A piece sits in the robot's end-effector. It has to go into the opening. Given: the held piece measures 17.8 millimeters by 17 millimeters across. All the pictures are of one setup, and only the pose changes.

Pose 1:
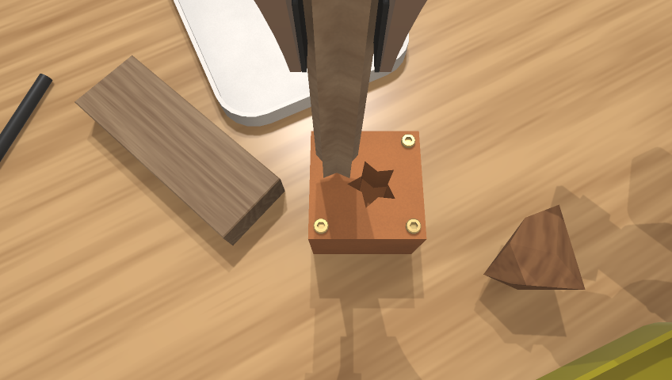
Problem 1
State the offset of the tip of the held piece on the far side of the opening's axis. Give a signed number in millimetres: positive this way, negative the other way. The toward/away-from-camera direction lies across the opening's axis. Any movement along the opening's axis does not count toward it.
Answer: +4.0
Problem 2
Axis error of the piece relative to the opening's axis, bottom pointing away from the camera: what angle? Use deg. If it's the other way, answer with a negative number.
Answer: +0.7
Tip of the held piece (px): (336, 161)
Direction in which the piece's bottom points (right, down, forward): [-0.02, 0.31, 0.95]

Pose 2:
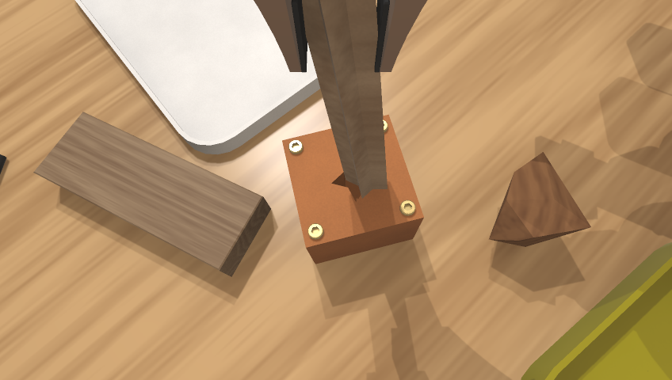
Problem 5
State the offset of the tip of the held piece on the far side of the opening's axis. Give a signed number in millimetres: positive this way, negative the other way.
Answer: -3.8
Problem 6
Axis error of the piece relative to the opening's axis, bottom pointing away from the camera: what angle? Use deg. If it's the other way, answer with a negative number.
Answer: -3.3
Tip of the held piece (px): (368, 178)
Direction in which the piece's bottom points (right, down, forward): [0.13, 0.41, 0.90]

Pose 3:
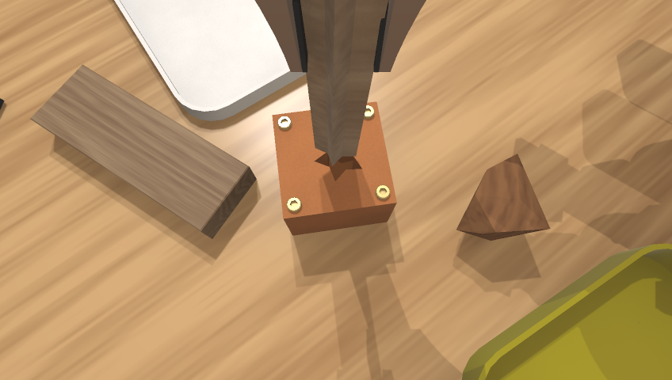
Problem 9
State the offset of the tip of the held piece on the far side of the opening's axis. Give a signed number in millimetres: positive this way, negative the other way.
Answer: -0.1
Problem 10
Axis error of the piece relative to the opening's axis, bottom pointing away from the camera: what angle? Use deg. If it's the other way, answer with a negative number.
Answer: +5.3
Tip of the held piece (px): (336, 145)
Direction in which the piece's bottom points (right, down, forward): [-0.02, 0.22, 0.98]

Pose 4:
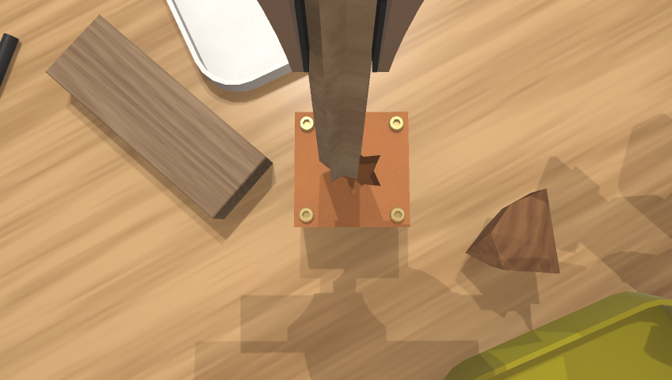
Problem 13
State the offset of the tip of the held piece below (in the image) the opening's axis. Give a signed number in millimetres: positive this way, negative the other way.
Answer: -1.6
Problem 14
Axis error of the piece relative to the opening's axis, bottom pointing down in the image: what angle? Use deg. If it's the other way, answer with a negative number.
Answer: +14.1
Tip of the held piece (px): (341, 164)
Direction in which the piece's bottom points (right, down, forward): [0.00, 0.33, 0.94]

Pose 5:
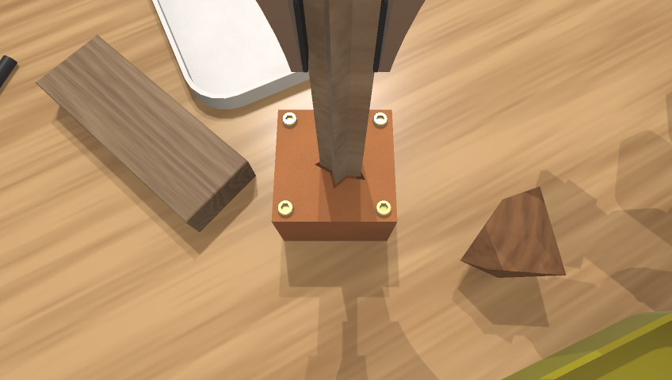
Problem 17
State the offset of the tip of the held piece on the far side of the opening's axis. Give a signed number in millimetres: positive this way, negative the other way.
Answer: 0.0
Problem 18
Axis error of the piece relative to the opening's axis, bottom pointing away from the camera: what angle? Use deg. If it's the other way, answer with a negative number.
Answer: 0.0
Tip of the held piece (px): (342, 164)
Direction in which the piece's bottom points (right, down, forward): [0.00, 0.33, 0.94]

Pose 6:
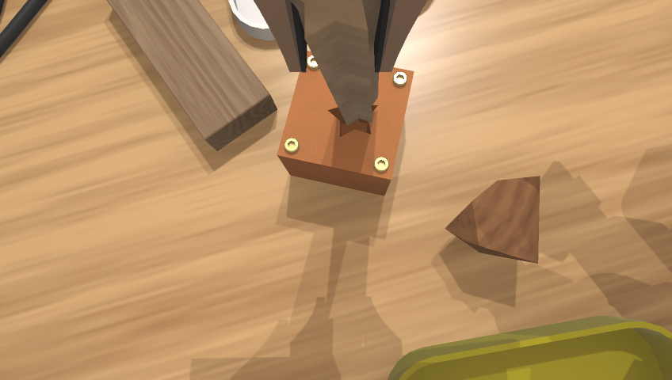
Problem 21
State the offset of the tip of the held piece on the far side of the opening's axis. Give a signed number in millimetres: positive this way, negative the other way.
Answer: +2.1
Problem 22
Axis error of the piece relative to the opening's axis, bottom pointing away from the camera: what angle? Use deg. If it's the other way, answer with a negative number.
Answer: +12.5
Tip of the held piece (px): (358, 106)
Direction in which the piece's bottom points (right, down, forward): [0.09, -0.02, 1.00]

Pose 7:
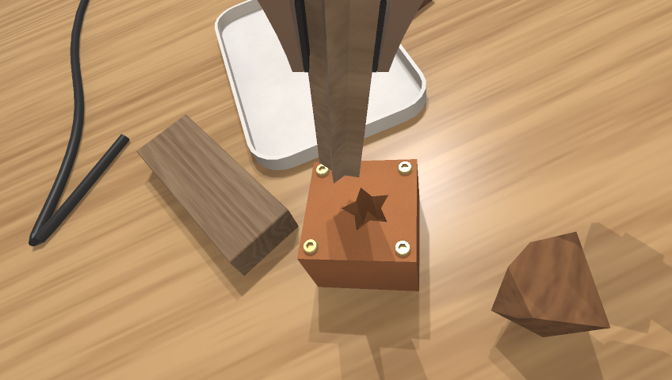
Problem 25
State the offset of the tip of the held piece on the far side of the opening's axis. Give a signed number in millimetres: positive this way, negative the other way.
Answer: +11.8
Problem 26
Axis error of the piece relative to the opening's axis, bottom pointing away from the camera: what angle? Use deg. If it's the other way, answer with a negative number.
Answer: +15.9
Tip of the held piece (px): (341, 164)
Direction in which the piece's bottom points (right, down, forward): [0.00, 0.33, 0.94]

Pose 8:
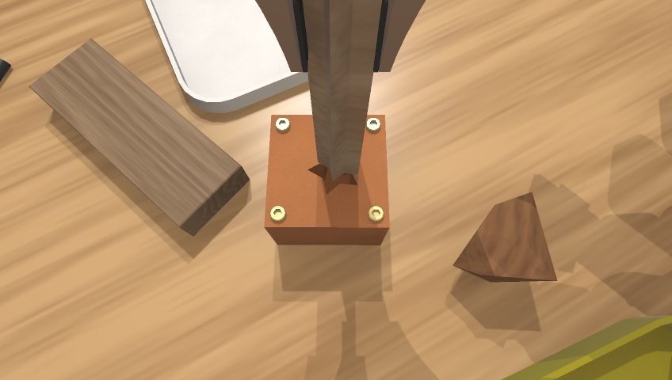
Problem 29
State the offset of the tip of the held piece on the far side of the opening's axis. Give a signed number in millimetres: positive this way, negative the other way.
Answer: +2.9
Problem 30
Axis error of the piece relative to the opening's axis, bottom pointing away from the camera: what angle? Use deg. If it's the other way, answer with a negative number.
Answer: +0.5
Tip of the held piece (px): (339, 162)
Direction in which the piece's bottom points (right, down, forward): [-0.01, 0.32, 0.95]
